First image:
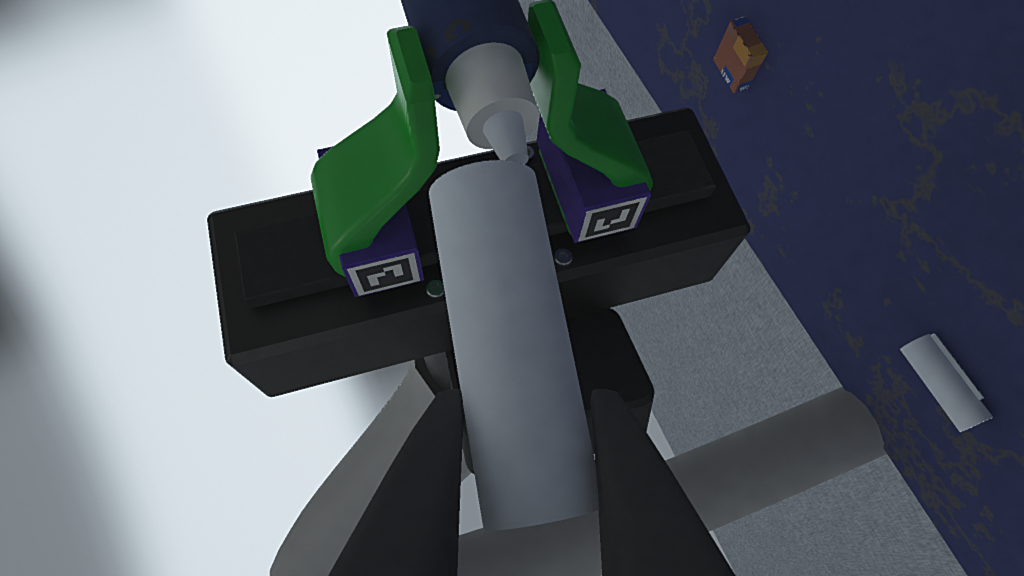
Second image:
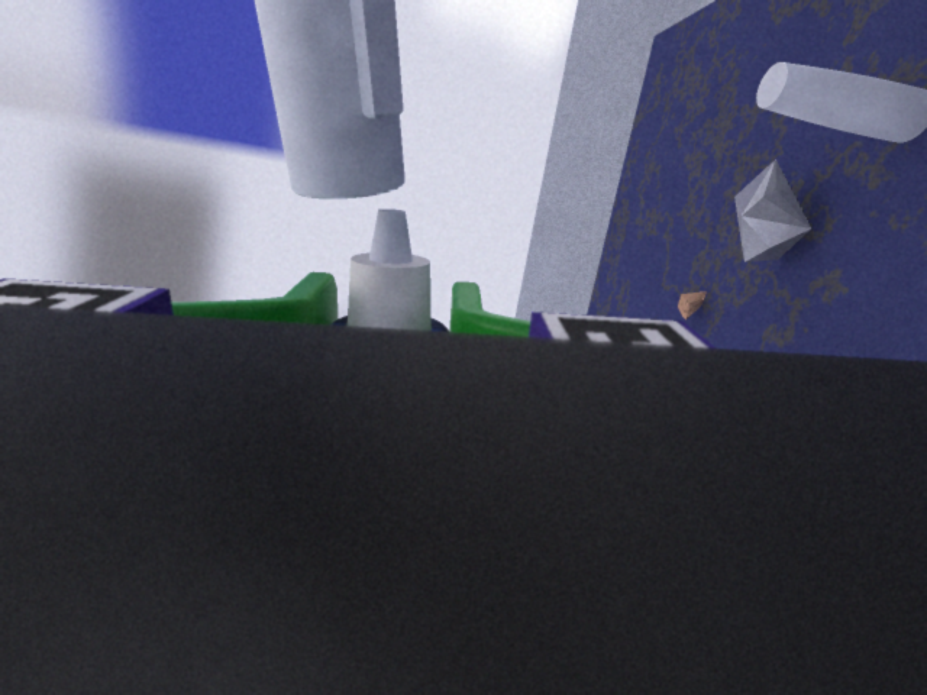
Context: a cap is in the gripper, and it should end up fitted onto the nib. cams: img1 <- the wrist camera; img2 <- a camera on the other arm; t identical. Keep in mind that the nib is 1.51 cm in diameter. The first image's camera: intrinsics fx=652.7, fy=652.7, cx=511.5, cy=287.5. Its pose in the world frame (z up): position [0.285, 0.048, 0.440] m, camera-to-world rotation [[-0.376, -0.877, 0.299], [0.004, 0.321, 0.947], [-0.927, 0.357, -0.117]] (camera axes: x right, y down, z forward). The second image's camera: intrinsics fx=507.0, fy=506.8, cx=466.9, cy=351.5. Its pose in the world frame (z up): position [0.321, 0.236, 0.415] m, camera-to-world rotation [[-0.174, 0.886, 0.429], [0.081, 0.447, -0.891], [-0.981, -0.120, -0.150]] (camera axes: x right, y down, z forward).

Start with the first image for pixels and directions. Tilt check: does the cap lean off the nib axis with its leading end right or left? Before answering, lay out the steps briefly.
Leading end at (482, 184)
50 mm back along its center line: (538, 485)
If it were straight, that would be at (577, 472)
The difference has a component of 44.4 px left
At about 6.84 px/mm, that's 44.4 / 6.84 = 6.5 mm
Its tail end leans asin(6.5 / 50) = 7° that way, so its leading end points right
Answer: right

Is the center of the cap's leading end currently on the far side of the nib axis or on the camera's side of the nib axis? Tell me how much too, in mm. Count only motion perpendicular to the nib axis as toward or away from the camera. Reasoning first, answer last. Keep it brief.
The first image: leading end at (482, 184), nib at (516, 161)
The second image: leading end at (349, 185), nib at (391, 210)
Let g be the gap along the axis, d the offset away from the first image's camera, and s the offset to the right in the first image
s ≈ -6.8 mm
In the first image it looks 1.7 mm out along the axis: 0.83 g + 0.56 d + 0.02 s = 1.7
In the second image it looks 3.6 mm out along the axis: 1.0 g - 0.1 d + 0.01 s = 3.6
Solving: g = 3.5 mm, d = -1.9 mm
Answer: camera's side, 1.9 mm

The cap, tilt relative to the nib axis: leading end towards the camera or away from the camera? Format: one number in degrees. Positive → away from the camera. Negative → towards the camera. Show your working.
If it were straight, the cap would be seen about 57° from end-on
It's seen about 66° from end-on
Its tail end leans 66 - 57 = 9° away from the camera, so its leading end points towards the camera
Answer: -9
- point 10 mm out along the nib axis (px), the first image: (533, 208)
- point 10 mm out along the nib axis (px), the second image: (393, 146)
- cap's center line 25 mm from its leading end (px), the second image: (324, 2)
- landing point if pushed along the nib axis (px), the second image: (349, 207)
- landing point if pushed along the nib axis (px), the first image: (477, 168)
